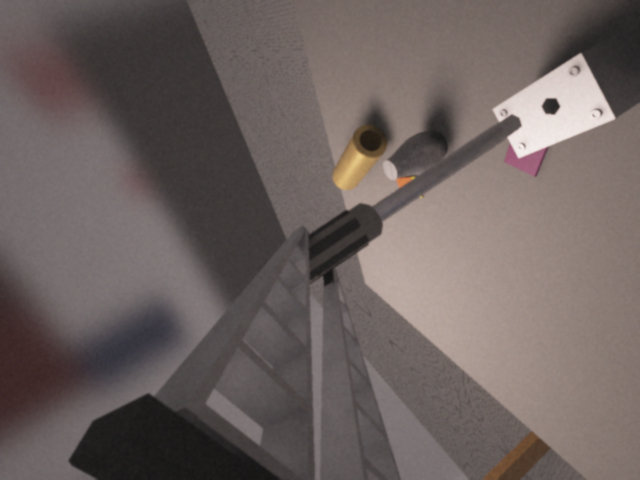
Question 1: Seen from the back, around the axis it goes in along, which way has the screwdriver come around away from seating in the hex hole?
Clockwise

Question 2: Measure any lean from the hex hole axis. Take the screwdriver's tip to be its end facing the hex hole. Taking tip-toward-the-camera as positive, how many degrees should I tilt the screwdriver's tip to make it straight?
-13 degrees

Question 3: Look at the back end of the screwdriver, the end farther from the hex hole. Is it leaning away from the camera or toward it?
Away

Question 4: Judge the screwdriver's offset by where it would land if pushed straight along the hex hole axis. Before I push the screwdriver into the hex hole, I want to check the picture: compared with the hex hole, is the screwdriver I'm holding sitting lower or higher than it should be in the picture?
higher

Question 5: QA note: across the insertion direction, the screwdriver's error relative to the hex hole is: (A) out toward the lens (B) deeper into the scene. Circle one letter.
A

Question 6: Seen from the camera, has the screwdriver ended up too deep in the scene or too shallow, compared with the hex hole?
Too shallow

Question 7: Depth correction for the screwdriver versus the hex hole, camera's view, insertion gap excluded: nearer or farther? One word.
farther

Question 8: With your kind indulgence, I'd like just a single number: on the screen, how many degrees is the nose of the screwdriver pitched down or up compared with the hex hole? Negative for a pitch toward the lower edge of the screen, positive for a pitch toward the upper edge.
+3°

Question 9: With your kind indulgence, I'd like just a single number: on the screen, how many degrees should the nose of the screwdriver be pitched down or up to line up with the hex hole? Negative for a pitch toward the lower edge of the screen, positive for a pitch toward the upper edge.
-3°
